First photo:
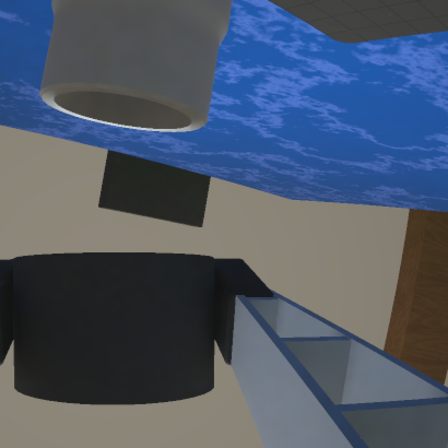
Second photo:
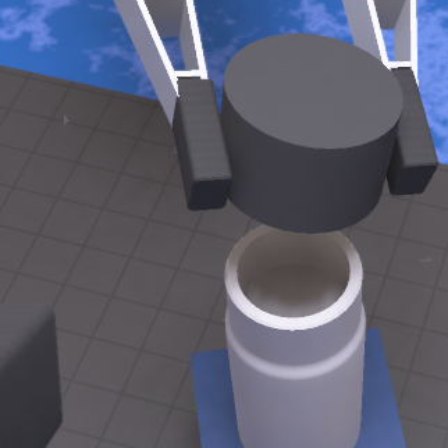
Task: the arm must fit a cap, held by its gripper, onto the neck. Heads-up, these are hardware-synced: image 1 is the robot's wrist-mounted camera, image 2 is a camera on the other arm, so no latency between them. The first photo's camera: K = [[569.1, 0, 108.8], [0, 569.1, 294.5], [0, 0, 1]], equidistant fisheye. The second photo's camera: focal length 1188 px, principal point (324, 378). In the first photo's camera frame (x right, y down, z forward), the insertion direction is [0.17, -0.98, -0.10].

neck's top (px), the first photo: (122, 111)
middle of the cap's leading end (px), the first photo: (113, 258)
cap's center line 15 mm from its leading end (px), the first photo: (114, 328)
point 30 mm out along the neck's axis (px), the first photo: (100, 241)
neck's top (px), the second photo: (293, 271)
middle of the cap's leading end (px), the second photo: (299, 174)
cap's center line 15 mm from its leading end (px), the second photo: (307, 128)
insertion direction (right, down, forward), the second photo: [0.00, 0.52, 0.85]
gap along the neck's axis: 33.0 mm
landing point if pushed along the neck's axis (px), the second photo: (301, 253)
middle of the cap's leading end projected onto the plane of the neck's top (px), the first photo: (139, 109)

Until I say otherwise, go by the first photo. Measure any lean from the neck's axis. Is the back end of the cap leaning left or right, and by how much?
Right, 10°

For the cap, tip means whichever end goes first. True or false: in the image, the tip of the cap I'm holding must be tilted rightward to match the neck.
True

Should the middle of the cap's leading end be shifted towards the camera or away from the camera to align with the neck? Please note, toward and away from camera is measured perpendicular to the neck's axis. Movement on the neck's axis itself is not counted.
away

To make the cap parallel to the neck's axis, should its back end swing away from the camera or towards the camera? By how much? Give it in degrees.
5 degrees away

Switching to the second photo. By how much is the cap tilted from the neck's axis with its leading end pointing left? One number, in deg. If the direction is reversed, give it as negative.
9
